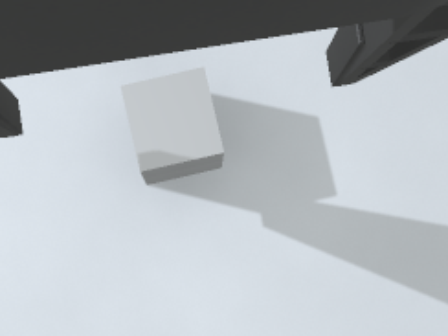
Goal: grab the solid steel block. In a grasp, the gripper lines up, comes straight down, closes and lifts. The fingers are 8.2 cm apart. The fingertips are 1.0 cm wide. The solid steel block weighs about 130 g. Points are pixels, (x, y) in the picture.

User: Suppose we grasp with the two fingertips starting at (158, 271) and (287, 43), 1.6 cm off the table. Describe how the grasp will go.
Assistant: It slips out as the fingers close.
